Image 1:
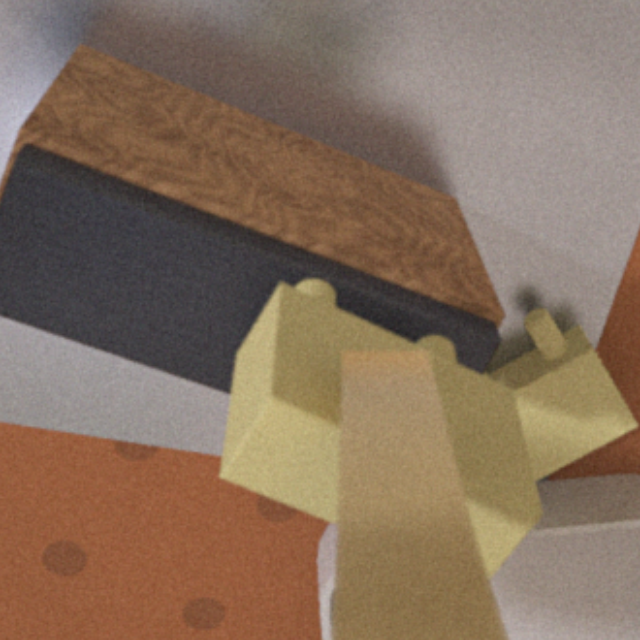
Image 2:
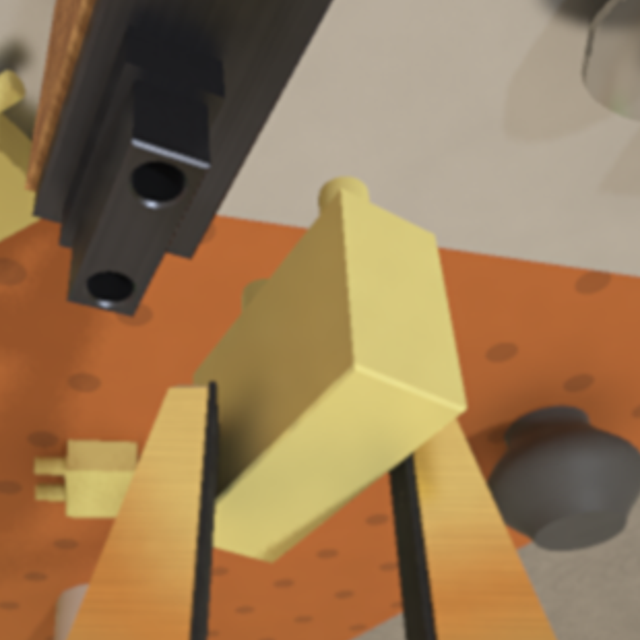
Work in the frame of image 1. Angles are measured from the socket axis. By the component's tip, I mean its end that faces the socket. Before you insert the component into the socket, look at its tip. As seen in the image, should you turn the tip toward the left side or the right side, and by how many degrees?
The left side, 4 degrees
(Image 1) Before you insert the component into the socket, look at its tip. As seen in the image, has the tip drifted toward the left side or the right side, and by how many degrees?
The right side, 4 degrees
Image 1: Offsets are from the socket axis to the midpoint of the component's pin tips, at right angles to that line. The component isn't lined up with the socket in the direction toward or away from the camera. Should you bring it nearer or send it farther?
Farther
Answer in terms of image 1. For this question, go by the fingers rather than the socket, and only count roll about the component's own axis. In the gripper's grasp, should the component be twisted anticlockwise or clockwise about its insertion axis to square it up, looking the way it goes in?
Anticlockwise
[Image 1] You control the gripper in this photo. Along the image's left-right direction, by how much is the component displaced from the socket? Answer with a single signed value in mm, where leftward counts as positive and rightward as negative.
-5.4 mm
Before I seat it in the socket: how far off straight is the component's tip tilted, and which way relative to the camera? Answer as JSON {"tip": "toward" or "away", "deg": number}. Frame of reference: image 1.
{"tip": "toward", "deg": 4}
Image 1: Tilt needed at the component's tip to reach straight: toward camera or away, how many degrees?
Away, 4°
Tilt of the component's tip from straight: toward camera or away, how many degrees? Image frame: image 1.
Toward, 4°
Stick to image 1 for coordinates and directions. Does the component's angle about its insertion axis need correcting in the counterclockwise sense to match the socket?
Yes.
